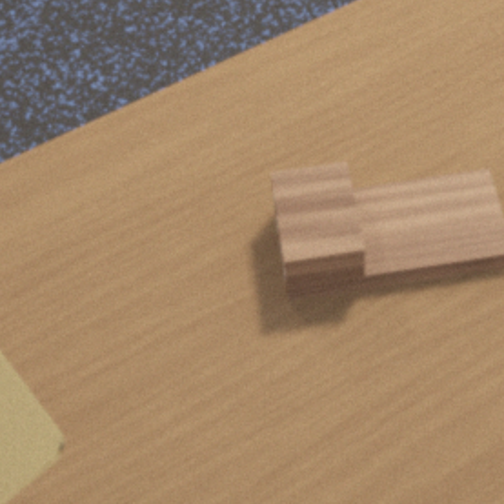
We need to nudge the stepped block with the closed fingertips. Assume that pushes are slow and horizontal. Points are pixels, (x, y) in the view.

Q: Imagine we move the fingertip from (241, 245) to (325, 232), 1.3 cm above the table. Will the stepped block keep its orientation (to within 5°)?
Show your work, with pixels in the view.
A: In the view, it goes mostly right.
The center of mass is at (363, 229).
The push's line passes through the center of mass.
Pushing right, through the center of mass, slides it with almost no turn.
Answer: Yes
